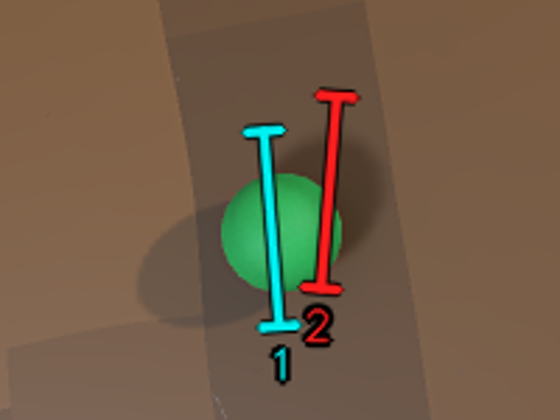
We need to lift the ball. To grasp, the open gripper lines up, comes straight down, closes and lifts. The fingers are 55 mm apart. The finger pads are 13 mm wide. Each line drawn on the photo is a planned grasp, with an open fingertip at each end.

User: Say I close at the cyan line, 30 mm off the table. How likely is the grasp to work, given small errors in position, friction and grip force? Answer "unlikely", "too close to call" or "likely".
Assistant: unlikely
